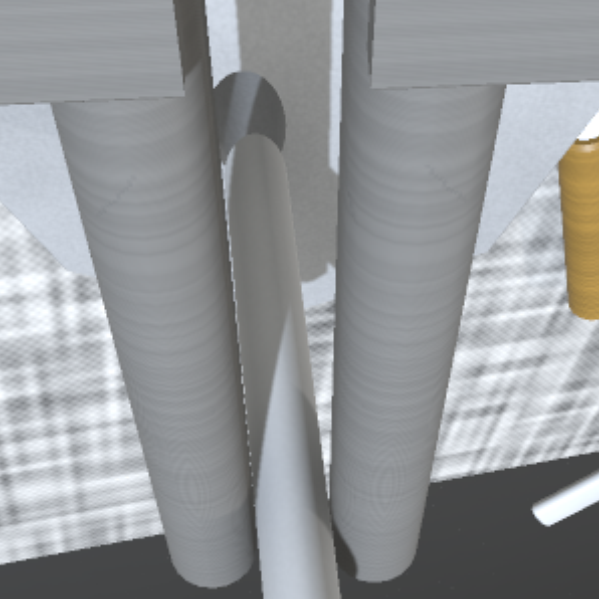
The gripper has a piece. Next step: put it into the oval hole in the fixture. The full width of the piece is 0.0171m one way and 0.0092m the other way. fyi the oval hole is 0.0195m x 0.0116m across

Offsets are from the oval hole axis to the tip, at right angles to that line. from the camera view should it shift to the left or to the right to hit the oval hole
to the left
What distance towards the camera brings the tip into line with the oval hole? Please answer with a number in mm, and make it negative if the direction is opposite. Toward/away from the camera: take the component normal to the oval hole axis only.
3
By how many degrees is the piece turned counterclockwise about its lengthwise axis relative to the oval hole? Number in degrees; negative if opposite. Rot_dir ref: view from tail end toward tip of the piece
-1
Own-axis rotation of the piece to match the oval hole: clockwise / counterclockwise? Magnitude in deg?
1° counterclockwise
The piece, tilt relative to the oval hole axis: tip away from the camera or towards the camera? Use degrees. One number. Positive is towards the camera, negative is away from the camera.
-1
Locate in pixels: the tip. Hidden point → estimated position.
(255, 175)
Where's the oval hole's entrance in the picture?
(246, 126)
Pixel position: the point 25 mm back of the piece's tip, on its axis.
(270, 310)
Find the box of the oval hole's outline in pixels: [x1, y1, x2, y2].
[206, 71, 285, 175]
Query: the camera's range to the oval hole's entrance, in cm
17.3 cm
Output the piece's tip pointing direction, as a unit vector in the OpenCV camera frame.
[-0.09, -0.90, 0.43]
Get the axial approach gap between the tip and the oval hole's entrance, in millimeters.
6
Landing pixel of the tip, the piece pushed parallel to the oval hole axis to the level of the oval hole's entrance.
(254, 143)
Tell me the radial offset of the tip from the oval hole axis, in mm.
3
